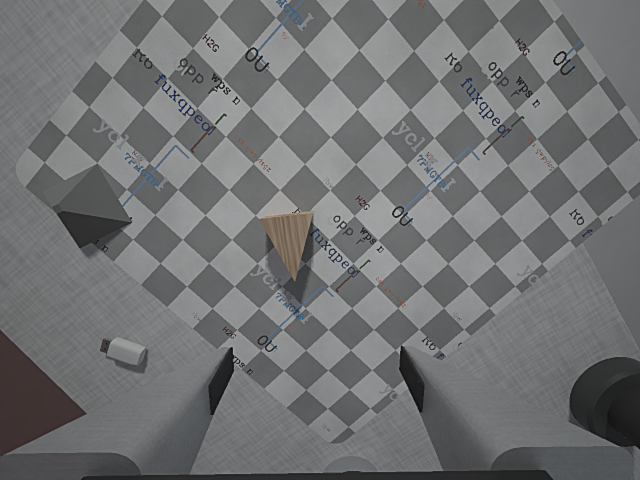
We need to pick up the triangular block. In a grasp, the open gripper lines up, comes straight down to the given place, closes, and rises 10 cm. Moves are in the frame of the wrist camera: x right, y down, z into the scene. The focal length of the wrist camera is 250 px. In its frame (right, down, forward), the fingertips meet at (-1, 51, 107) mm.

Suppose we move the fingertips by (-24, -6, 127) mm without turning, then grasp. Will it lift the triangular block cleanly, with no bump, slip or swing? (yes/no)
no

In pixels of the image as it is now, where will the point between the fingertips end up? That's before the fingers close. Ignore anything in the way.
(293, 287)

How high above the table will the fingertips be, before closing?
6 mm

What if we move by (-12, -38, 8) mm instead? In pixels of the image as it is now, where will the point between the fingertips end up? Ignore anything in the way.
(290, 267)

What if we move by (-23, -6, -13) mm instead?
(254, 359)

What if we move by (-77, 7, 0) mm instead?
(137, 374)

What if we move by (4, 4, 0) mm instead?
(327, 366)
